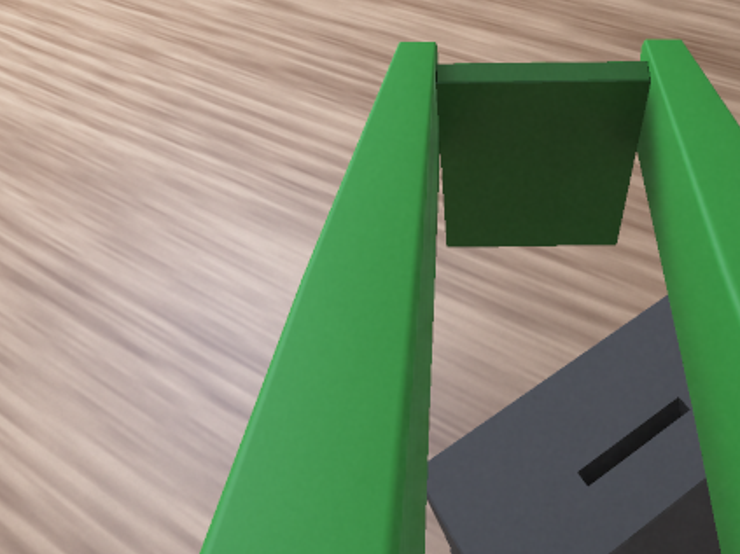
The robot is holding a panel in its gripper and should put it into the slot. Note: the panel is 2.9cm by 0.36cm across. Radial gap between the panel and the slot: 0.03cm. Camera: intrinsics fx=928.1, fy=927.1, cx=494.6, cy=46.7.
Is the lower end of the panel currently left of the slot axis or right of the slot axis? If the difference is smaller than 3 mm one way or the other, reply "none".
left
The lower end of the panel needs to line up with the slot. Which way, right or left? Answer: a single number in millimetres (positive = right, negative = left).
12.0
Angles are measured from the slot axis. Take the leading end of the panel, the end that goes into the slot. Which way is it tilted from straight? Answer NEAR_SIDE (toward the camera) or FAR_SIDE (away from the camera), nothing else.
FAR_SIDE
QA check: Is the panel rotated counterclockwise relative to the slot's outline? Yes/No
No
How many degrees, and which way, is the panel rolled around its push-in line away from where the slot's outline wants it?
32° clockwise.
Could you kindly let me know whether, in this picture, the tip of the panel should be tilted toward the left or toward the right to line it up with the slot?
The tip should be tilted toward the right.
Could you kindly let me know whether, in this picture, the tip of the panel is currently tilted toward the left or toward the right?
The tip is tilted toward the left.
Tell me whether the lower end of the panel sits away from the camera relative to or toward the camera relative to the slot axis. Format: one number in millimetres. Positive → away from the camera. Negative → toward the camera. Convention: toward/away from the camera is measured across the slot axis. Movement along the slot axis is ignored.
-2.4
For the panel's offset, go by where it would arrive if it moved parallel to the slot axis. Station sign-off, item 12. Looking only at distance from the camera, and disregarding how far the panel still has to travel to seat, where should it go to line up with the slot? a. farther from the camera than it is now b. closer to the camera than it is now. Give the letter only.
a
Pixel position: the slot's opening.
(634, 440)
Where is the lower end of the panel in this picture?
(531, 237)
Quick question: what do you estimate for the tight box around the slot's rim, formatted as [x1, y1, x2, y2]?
[577, 396, 690, 486]
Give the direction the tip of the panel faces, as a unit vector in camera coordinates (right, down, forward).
[-0.01, 0.66, 0.75]
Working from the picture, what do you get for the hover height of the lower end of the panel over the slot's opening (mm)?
80.2 mm
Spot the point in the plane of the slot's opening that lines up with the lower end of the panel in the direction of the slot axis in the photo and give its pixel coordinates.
(584, 460)
